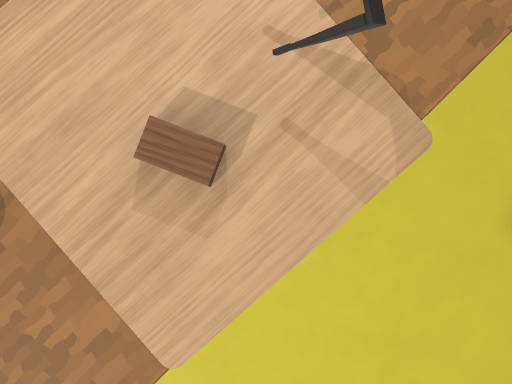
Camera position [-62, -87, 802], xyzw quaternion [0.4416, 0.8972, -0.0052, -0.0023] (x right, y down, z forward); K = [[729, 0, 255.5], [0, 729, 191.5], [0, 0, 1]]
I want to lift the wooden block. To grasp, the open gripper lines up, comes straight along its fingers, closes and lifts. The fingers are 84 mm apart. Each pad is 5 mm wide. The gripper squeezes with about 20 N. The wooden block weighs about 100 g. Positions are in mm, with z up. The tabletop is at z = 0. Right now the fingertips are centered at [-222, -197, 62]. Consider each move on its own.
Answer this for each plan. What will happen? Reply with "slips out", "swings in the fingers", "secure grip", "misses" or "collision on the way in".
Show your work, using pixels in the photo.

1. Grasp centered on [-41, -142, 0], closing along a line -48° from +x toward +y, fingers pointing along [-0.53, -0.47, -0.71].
Open fingertips: [167, 187] and [243, 182]
Their height above the table: 0 mm
Way in: a finger hits the table at [162, 192].
Answer: collision on the way in

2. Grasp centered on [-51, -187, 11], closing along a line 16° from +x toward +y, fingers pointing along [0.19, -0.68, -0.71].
Open fingertips: [162, 187] and [191, 115]
Their height above the table: 11 mm
Way in: clear.
The fingers overlap it by 50 mm from their tips.
Width at the pads: 46 mm
Once gripped, the pads press on it head-on.
Weight: about 100 g
Center of mass: [181, 152]
The pads can hold that.
Answer: secure grip

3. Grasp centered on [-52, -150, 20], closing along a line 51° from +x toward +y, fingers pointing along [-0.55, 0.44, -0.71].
Open fingertips: [194, 132] and [213, 209]
Their height above the table: 20 mm
Way in: a finger hits the wooden block at [164, 132].
Answer: collision on the way in

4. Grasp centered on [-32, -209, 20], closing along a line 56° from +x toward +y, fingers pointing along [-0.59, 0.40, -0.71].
Open fingertips: [136, 115] and [161, 189]
Their height above the table: 20 mm
Way in: clear.
The fingers overlap it by 22 mm from their tips.
They meet a corner or a slope.
That's too steep for friction to hold.
Answer: slips out

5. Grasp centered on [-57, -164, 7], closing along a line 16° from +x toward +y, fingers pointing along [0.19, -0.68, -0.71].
Open fingertips: [182, 196] and [211, 124]
Their height above the table: 7 mm
Way in: clear.
The fingers overlap it by 36 mm from their tips.
Width at the pads: 47 mm
Once gripped, the pads press on it head-on.
Weight: about 100 g
Center of mass: [181, 152]
The pads can hold that.
Answer: secure grip

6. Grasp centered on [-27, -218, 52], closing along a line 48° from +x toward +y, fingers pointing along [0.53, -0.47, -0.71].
Open fingertips: [126, 109] and [141, 189]
Their height above the table: 52 mm
Way in: clear.
Between the pads: nothing. They close 9 mm to the side of it.
Answer: misses
